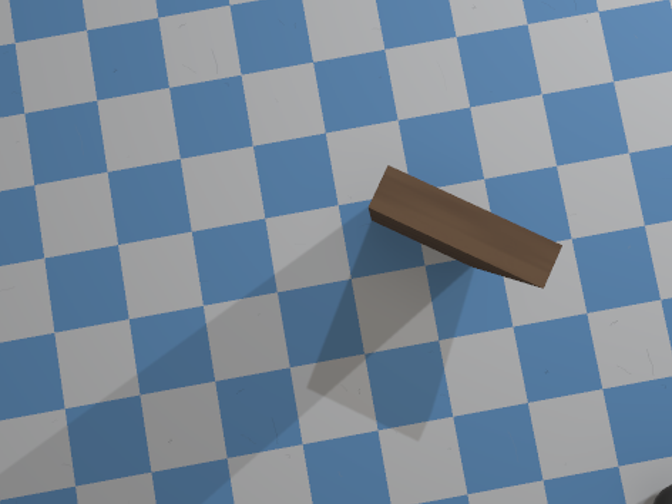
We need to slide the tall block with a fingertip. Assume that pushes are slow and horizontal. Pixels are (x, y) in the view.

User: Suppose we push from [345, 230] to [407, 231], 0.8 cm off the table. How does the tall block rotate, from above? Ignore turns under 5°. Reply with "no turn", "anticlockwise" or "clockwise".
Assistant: clockwise
